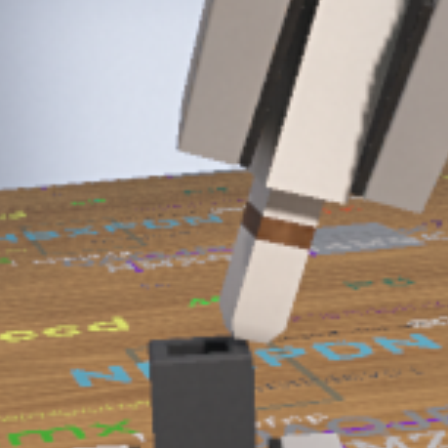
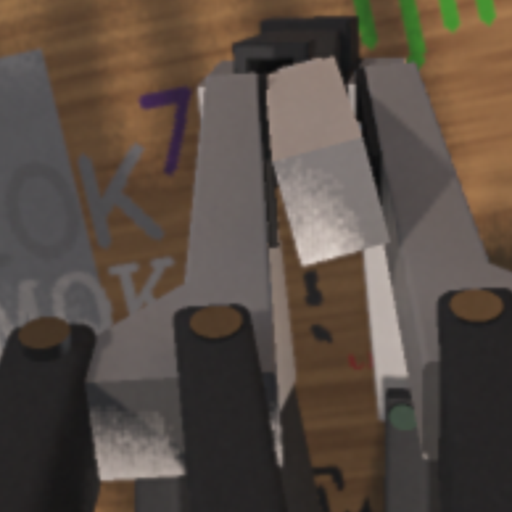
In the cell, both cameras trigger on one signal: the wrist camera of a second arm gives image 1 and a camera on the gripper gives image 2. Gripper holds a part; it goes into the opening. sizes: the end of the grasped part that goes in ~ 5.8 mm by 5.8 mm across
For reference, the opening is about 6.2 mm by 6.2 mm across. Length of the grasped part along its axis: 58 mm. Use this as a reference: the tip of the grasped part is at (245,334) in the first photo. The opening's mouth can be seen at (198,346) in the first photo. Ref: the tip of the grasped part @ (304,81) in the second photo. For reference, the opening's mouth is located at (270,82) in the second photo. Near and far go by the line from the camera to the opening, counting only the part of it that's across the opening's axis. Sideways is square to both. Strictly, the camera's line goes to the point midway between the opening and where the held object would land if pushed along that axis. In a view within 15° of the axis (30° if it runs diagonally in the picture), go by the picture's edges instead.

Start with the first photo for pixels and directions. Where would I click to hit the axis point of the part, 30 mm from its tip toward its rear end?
(331,46)
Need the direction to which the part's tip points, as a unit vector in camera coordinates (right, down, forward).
[-0.24, 0.88, 0.41]
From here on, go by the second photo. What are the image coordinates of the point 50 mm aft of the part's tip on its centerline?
(326,180)
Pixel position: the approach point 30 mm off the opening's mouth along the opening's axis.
(196,115)
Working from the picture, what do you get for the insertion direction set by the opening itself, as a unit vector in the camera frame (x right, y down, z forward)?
[0.31, -0.21, 0.93]
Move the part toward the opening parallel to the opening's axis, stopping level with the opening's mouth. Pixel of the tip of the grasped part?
(306,80)
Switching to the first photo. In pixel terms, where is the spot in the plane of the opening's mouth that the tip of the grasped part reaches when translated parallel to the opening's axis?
(246,343)
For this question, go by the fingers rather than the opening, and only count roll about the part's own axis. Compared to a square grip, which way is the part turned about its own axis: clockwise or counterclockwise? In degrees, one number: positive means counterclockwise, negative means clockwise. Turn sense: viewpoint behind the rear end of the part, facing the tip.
12
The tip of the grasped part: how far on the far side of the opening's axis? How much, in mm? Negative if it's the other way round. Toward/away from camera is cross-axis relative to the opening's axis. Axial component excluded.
0
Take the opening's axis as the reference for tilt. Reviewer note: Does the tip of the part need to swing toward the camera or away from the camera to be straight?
The tip needs to swing 4° toward the camera.
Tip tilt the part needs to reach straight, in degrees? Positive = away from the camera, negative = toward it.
-4°
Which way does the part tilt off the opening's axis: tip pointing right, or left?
Left
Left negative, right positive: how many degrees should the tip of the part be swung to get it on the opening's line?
18°
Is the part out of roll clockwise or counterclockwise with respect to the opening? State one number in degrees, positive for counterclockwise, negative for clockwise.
12
